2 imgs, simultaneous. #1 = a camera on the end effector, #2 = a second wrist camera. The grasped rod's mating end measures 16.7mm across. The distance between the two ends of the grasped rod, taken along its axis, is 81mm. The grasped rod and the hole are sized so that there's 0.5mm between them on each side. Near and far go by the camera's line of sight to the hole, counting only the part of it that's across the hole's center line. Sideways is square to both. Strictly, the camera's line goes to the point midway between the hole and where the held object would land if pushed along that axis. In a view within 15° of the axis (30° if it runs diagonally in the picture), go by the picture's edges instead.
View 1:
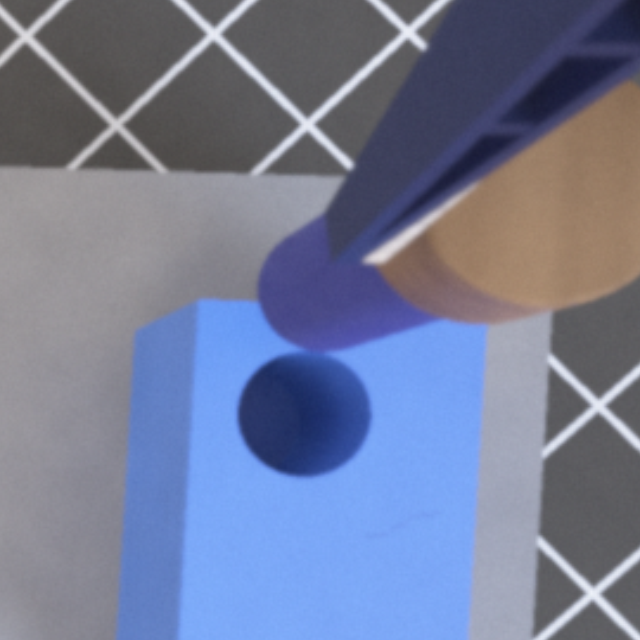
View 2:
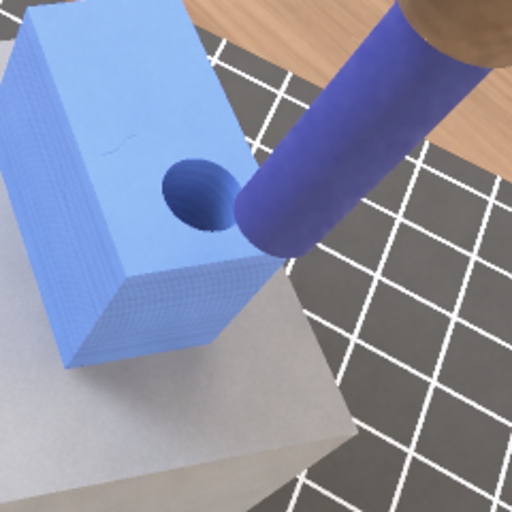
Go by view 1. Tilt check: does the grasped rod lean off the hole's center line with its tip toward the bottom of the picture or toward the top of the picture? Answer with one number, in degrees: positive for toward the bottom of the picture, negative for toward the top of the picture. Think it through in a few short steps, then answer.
Tip at [325, 288]
50 mm back along its center line: [441, 234]
If it were straight, that would be at [465, 234]
The difference has a component of 1.3 px toward the top of the picture
At about 9.81 px/mm, that's 1.3 / 9.81 = 0.1 mm
Its rear end leans asin(0.1 / 50) = 0° that way
Final answer: 0
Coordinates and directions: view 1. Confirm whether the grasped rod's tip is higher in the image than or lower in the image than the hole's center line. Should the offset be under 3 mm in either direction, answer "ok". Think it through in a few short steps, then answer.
Tip at [325, 288], hole at [303, 414]
Gap along the axis ≈ 16.9 mm
Pushed straight in, it lands at [291, 301]
Its miss has a component of 112.7 px toward the top of the picture
Scale that way ≈ 7.22 px/mm
Offset = 112.7 / 7.22 = 15.6 mm
Final answer: higher
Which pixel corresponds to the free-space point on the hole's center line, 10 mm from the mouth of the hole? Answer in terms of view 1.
[324, 411]
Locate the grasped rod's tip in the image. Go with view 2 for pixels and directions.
[276, 219]
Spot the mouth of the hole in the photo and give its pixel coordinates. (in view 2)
[203, 194]
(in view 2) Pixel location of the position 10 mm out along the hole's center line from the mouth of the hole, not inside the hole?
[220, 170]
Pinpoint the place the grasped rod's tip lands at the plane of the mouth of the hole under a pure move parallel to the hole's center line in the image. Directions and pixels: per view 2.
[243, 258]
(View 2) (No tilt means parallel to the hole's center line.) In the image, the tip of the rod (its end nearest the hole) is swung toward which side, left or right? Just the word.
left
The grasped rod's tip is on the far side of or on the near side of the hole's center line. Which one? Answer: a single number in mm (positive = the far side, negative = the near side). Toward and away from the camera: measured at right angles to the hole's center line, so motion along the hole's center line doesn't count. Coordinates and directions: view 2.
-7.4
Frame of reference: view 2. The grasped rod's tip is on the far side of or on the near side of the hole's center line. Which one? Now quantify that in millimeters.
near side, 7.4 mm
